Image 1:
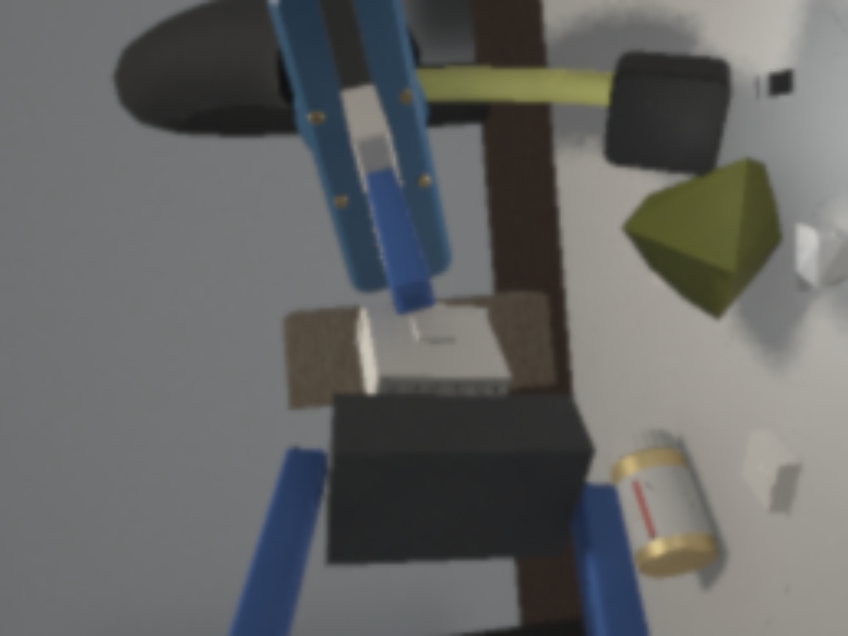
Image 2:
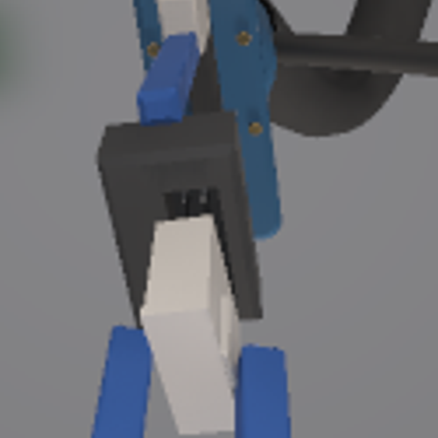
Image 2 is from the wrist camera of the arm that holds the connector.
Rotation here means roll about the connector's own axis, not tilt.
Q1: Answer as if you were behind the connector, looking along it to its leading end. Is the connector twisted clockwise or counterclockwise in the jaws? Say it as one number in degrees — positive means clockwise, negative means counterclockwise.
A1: -20

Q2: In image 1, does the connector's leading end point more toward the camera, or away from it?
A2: toward

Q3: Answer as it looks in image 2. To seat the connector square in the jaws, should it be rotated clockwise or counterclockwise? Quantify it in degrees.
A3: 20 degrees clockwise

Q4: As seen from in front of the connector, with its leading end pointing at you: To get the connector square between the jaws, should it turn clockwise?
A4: no
